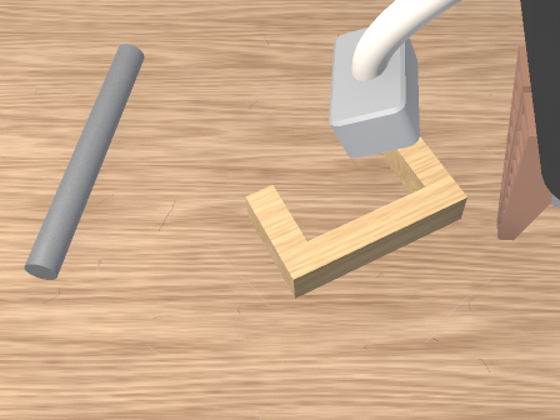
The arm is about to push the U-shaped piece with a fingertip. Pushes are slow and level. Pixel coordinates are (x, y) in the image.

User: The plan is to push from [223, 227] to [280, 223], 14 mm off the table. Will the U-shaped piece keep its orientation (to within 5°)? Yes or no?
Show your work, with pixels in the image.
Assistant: In the image, it goes mostly right.
The center of mass is at [362, 218].
The push's line passes through the center of mass.
Pushing right, through the center of mass, slides it with almost no turn.
Answer: Yes
